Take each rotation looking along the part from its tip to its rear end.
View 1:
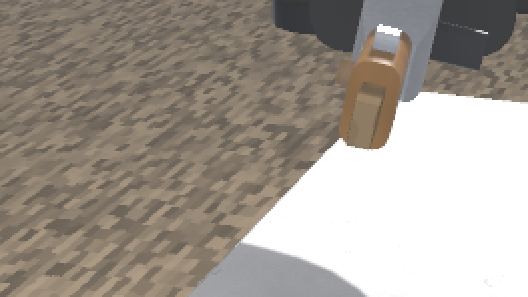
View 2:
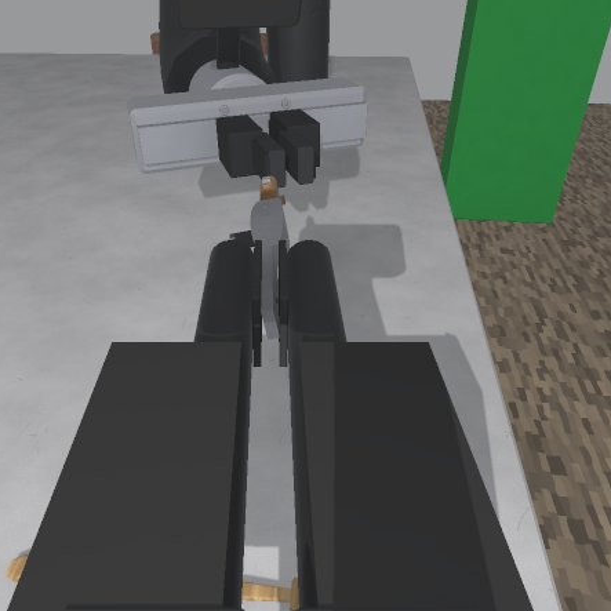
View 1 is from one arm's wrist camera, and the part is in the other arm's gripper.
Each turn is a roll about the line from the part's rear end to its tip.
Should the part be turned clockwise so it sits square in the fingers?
No
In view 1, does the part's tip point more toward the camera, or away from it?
Toward
